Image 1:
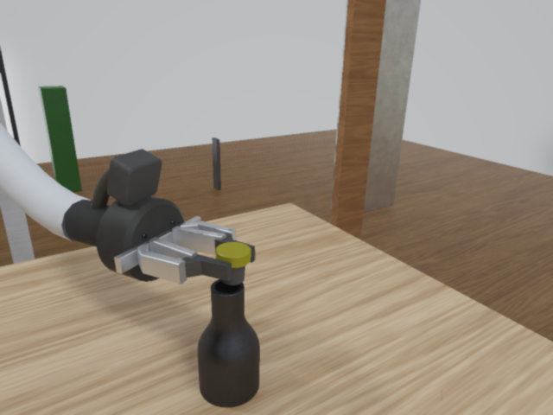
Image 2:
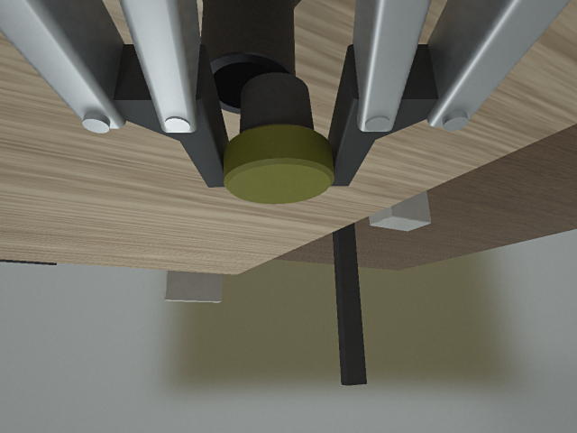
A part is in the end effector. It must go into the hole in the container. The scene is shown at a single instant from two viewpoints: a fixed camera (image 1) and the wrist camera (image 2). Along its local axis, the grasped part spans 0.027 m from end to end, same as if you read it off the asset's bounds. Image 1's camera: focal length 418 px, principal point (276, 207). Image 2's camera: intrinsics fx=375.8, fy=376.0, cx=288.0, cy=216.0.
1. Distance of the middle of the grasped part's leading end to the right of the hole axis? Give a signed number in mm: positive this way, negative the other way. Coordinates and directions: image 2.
+8

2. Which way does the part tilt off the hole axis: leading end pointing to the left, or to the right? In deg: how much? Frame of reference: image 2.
1.9° left

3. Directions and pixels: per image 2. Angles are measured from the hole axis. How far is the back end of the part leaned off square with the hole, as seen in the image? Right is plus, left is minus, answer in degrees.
1.9°

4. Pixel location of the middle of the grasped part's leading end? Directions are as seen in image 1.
(232, 279)

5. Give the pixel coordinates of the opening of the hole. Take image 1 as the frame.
(227, 286)

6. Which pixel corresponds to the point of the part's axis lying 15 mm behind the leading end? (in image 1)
(233, 262)

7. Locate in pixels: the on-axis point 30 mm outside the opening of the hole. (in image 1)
(226, 252)

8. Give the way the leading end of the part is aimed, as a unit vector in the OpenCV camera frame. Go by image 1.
[-0.05, 0.94, 0.34]

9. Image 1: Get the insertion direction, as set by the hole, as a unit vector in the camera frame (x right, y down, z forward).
[-0.02, 0.93, 0.37]

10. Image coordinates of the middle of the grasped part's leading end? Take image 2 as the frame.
(275, 95)

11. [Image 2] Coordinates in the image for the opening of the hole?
(247, 88)

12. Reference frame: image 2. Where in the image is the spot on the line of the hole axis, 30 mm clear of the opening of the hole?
(245, 188)

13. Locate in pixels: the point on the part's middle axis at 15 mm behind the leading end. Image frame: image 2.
(277, 143)

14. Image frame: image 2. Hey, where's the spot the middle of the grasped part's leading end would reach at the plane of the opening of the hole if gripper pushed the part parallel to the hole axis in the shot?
(275, 87)

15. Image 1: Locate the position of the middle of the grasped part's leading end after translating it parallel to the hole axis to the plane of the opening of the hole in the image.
(232, 281)

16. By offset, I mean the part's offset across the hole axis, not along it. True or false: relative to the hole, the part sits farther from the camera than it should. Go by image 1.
True

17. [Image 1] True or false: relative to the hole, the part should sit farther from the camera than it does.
False
